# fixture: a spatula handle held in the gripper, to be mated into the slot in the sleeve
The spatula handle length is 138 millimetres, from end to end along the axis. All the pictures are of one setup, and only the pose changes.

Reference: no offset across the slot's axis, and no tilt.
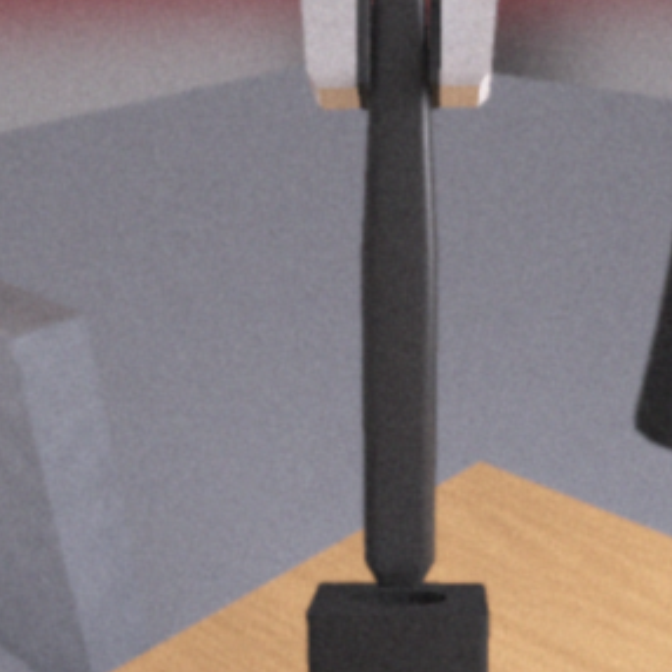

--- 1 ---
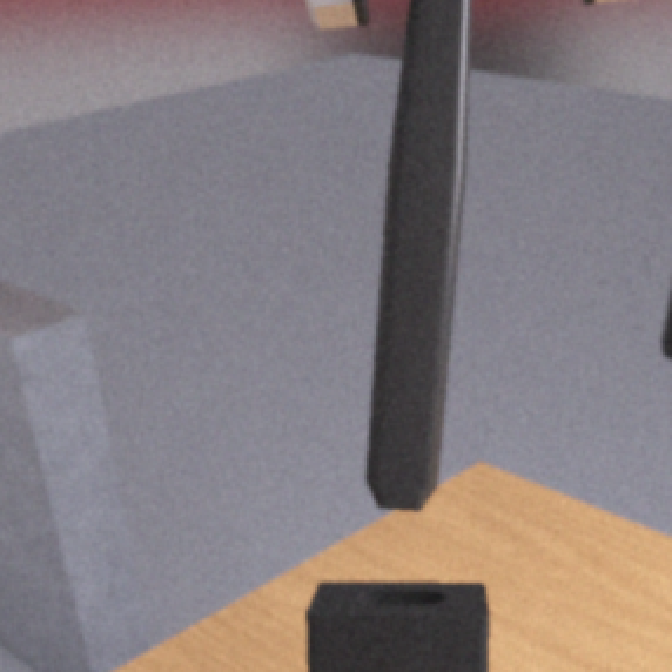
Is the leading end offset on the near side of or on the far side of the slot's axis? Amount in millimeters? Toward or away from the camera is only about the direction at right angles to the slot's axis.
0.4 mm to the near side
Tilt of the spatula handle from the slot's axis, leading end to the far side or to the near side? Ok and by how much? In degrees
3 degrees to the near side
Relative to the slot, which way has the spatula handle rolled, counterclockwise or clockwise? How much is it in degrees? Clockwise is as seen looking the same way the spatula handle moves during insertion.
0 degrees
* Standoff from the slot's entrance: 14.2 mm

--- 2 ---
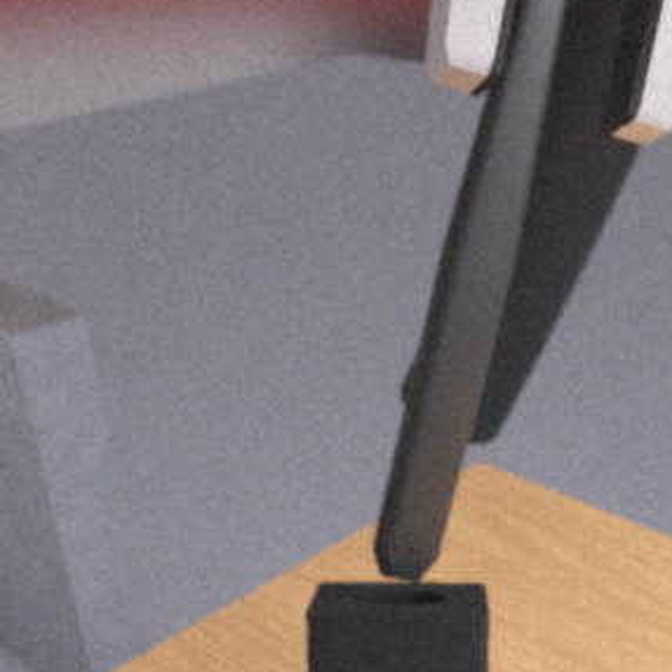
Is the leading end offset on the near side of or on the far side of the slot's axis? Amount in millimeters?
0.4 mm to the near side
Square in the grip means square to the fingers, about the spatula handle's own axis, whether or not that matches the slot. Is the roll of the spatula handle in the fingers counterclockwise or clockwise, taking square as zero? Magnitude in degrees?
11 degrees counterclockwise
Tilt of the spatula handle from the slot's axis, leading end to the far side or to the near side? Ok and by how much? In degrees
2 degrees to the far side
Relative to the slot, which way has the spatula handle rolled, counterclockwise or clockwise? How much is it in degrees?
26 degrees counterclockwise
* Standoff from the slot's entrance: 3.4 mm

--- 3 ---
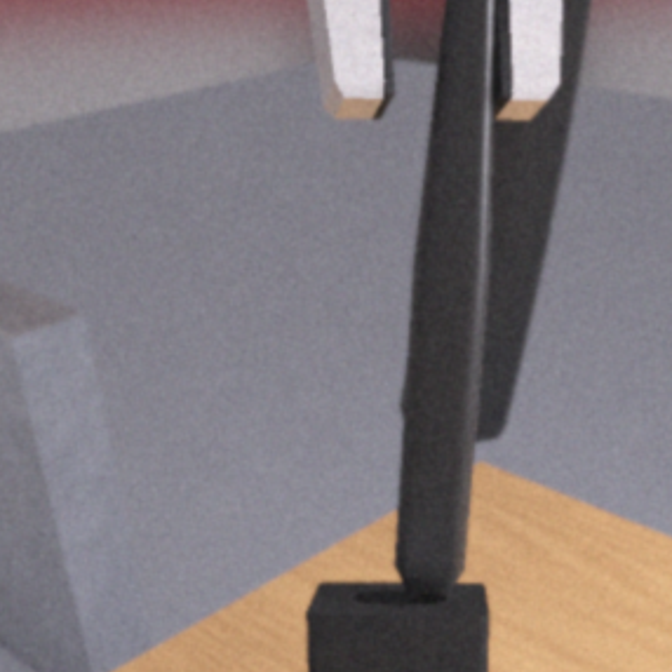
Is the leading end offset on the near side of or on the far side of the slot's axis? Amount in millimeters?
0.3 mm to the near side
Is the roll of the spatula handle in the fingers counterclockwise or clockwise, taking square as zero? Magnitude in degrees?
23 degrees clockwise
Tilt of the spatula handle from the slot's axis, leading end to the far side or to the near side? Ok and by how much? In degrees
2 degrees to the near side
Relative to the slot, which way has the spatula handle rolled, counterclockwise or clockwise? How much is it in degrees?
7 degrees clockwise
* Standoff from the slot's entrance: 0.9 mm

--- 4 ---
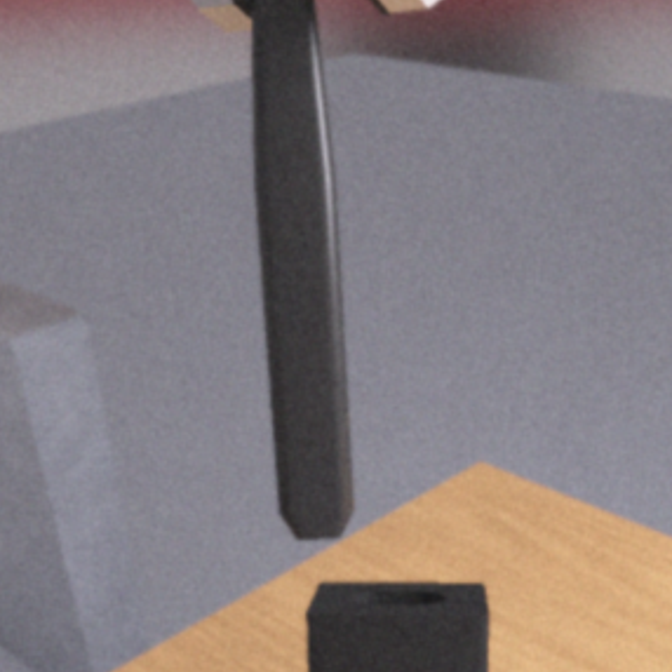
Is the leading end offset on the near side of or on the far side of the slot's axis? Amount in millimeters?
8.0 mm to the near side
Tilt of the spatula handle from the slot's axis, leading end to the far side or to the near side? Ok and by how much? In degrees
2 degrees to the near side
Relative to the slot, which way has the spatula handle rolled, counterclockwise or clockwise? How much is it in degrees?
2 degrees counterclockwise
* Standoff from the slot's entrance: 11.3 mm
